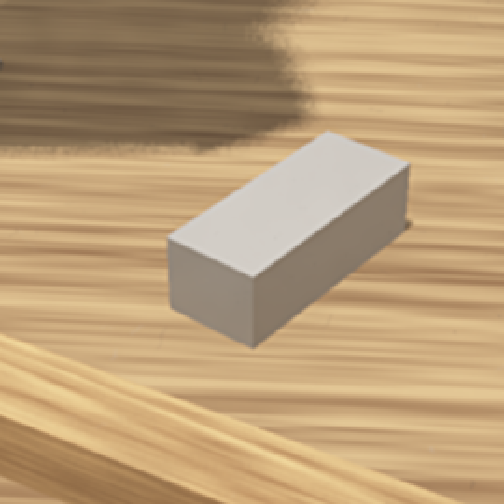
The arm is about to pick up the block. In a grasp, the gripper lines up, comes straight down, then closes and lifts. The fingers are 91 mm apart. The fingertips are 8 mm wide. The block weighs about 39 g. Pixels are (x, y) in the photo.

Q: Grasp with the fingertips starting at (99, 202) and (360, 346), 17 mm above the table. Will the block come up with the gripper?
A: Yes
